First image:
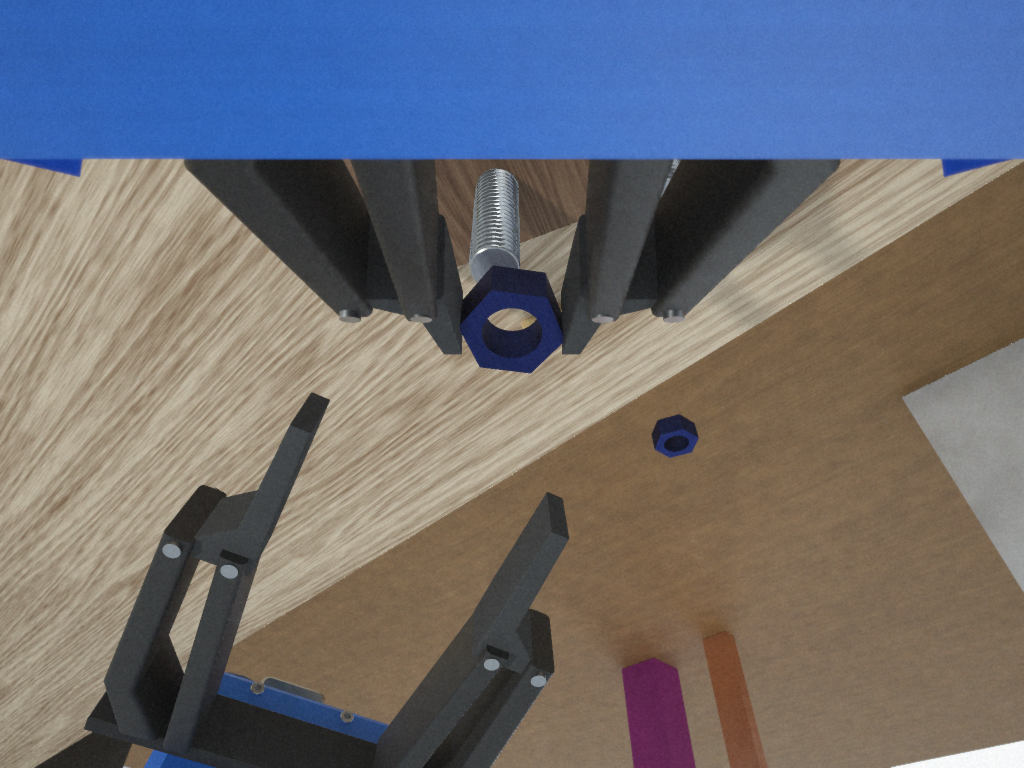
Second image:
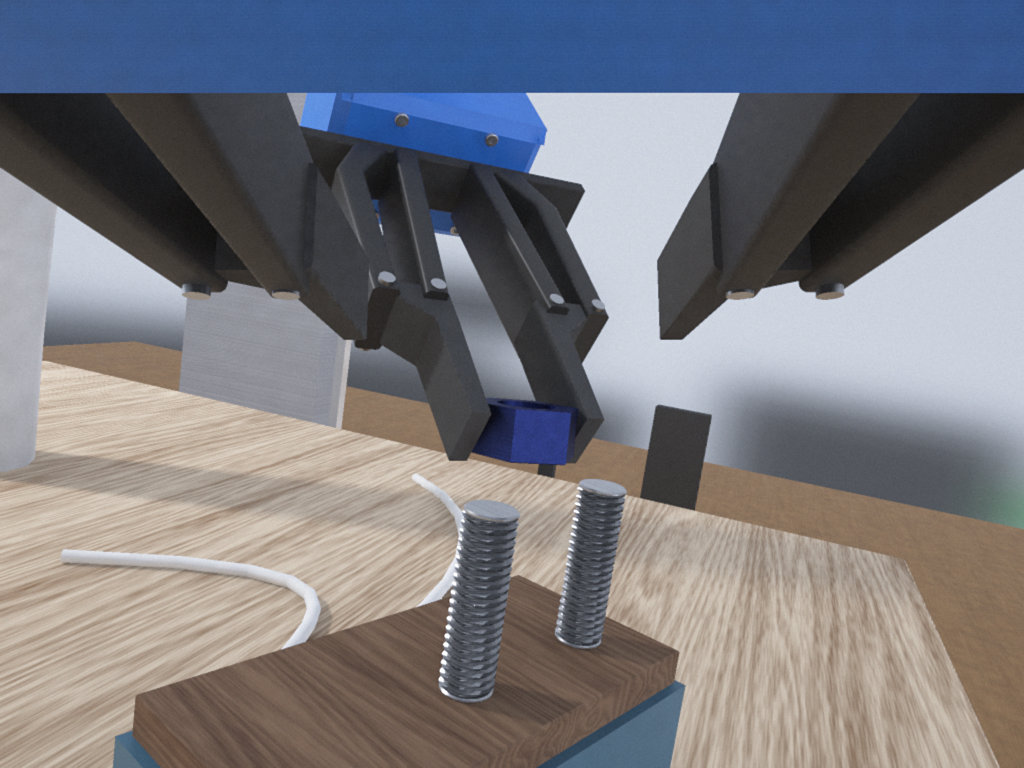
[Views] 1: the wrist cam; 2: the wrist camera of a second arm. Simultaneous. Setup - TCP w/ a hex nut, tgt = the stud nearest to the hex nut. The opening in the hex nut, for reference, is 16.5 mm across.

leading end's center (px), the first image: [512, 307]
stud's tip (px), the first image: [494, 269]
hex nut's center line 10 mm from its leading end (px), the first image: [512, 326]
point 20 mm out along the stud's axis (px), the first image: [492, 309]
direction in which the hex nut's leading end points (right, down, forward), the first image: [0.00, -0.63, 0.77]
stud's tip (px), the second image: [491, 508]
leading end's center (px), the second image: [522, 455]
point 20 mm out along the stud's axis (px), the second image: [502, 436]
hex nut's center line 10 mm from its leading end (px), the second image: [526, 418]
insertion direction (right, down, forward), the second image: [-0.14, 0.98, 0.14]
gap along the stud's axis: 15.8 mm
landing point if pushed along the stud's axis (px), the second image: [513, 511]
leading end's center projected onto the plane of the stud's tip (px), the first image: [512, 276]
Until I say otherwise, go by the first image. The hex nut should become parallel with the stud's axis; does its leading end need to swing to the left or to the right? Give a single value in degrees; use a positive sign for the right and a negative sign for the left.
-0.3
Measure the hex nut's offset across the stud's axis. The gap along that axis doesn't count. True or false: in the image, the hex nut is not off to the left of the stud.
True
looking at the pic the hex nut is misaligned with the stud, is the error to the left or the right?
to the right
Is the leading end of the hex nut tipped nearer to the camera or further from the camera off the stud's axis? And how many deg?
further, 5.0 degrees
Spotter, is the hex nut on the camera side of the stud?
No
